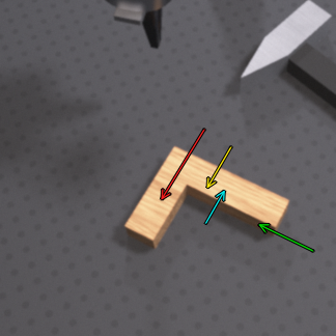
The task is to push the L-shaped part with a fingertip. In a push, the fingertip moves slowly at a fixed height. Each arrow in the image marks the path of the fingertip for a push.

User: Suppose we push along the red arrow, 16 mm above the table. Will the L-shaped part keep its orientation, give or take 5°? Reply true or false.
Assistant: false
